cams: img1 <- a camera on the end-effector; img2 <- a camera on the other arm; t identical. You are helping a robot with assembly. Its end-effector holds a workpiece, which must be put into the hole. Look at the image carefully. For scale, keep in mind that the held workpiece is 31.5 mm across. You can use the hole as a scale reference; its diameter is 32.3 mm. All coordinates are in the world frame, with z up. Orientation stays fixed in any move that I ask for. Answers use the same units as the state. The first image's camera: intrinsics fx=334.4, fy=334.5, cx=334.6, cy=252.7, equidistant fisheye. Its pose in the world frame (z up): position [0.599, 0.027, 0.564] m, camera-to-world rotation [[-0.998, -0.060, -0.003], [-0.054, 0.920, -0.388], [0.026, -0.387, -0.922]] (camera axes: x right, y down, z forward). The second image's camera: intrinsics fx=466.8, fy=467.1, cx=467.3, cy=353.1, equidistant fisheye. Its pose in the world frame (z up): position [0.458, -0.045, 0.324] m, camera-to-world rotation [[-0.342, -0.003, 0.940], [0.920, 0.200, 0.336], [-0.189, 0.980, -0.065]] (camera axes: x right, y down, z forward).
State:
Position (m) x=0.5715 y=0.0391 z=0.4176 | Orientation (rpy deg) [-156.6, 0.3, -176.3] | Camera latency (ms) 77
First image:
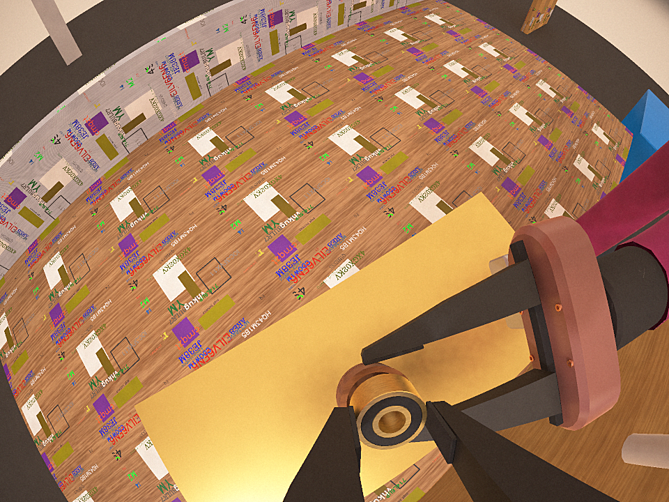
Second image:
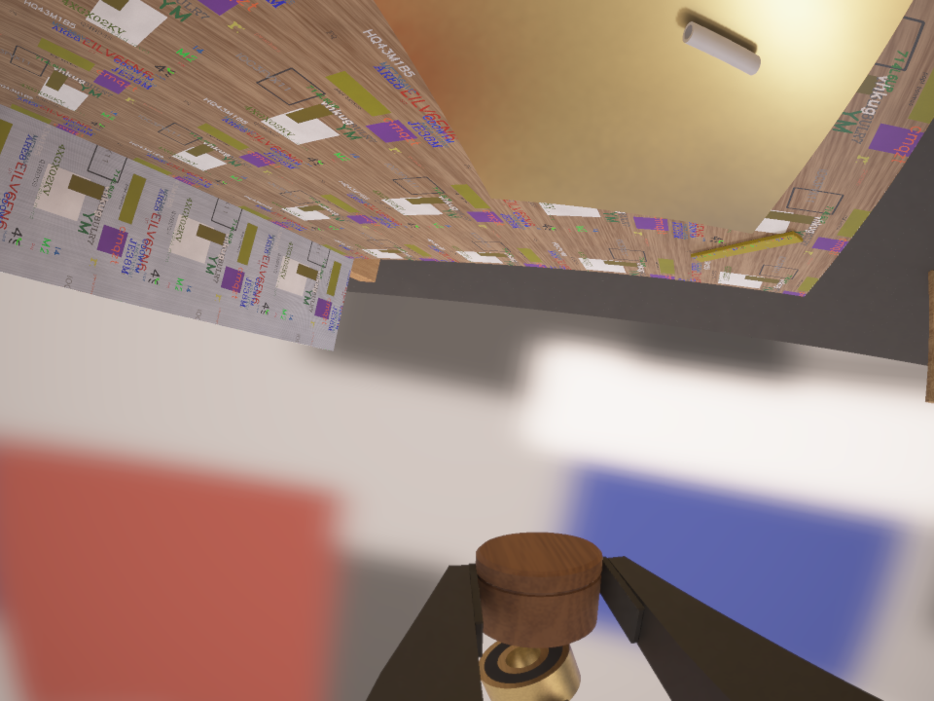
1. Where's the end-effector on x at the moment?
0.5715
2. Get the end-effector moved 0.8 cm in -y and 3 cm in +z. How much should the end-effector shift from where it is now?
x=0.0000 y=-0.0080 z=0.0300
